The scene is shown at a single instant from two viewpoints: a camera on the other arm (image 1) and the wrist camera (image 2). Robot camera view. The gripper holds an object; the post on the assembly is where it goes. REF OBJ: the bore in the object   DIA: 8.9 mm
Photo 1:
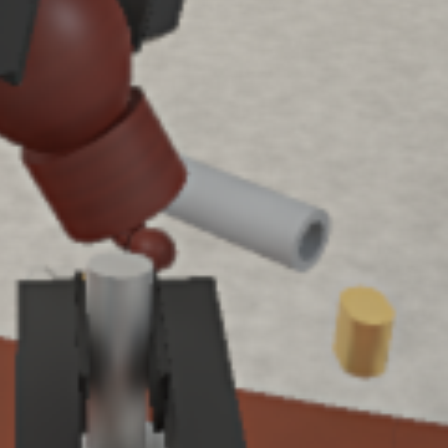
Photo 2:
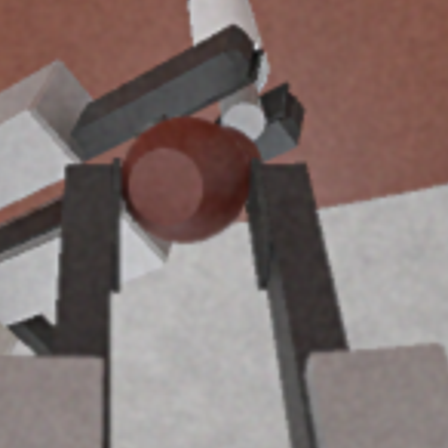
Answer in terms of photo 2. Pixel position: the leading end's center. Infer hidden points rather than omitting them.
(220, 167)

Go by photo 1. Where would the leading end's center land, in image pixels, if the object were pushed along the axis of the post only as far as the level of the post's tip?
(125, 285)

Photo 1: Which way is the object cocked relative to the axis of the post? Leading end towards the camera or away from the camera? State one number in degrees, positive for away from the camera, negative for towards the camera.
5.4

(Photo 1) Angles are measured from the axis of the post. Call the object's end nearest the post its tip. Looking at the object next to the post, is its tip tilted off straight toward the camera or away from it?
Its tip is tilted off away from the camera.

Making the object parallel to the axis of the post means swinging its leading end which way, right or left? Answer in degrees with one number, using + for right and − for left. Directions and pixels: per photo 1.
-28.9

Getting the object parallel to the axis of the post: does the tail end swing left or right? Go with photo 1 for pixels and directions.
Right

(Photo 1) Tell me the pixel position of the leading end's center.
(127, 203)

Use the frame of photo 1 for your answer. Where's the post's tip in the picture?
(119, 264)

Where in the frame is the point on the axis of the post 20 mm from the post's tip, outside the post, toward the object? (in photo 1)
(123, 111)

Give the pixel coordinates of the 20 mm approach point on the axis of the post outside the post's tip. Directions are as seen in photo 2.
(254, 171)

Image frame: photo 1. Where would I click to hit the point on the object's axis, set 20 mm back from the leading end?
(44, 61)

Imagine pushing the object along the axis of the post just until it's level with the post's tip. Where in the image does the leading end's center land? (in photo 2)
(217, 142)

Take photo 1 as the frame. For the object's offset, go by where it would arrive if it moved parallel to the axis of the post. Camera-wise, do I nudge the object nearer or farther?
farther

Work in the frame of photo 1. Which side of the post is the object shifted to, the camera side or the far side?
The camera side, 7 mm.

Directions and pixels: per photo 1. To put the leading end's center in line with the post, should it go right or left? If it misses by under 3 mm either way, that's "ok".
ok

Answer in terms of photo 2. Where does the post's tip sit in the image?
(243, 123)

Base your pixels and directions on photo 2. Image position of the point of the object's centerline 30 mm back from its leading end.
(170, 185)
